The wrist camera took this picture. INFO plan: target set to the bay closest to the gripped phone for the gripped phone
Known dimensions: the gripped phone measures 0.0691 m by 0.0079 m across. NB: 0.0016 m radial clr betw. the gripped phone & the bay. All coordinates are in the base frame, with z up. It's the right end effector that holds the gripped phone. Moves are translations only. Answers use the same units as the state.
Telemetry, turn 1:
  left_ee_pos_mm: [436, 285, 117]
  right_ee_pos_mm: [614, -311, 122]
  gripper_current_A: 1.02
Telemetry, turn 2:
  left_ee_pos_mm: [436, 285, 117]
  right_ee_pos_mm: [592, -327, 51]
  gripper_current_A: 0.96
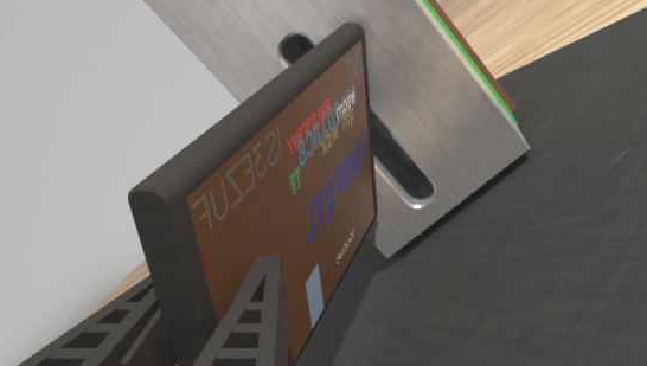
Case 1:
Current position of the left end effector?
[436, 285, 117]

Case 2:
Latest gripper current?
0.96 A
